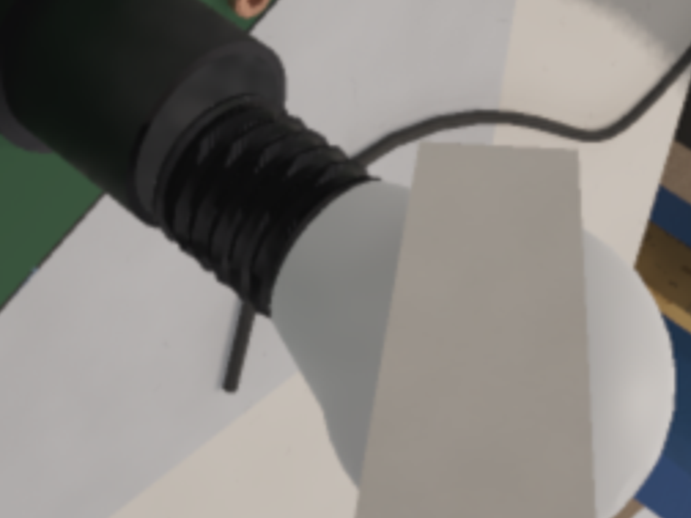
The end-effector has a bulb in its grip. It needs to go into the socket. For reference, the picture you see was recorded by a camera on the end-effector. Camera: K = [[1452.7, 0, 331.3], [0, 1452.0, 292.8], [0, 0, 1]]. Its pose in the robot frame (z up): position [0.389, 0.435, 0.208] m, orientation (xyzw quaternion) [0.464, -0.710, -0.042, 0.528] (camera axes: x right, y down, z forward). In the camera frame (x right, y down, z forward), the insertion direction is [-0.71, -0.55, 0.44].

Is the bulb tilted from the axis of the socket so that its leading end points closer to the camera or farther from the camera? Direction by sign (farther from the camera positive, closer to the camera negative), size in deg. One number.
1

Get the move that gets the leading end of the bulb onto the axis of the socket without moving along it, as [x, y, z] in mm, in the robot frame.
[3.7, 0.1, 0.0]

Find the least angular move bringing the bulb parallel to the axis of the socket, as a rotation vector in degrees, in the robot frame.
[1, -1, 0]

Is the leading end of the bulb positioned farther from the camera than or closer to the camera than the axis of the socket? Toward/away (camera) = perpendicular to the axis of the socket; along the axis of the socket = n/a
farther

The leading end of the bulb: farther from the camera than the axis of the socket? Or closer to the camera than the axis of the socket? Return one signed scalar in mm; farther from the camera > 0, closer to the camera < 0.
3.2

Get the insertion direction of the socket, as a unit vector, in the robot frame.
[0.00, 0.00, -1.00]

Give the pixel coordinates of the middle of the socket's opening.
(209, 138)

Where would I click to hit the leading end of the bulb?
(215, 165)

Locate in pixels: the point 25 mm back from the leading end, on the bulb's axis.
(403, 310)

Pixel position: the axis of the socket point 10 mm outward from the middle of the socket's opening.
(283, 193)

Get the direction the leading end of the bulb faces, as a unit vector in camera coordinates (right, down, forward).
[-0.70, -0.55, 0.46]

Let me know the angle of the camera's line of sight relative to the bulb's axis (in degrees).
56

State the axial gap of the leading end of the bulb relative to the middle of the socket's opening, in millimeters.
0.4

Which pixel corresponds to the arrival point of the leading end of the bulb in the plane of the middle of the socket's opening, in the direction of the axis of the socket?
(212, 164)
